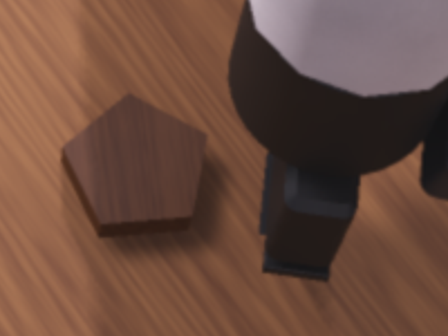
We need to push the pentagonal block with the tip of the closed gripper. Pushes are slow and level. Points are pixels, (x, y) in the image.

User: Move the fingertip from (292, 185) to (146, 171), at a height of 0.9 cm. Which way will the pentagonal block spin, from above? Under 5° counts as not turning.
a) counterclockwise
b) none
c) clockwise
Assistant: b
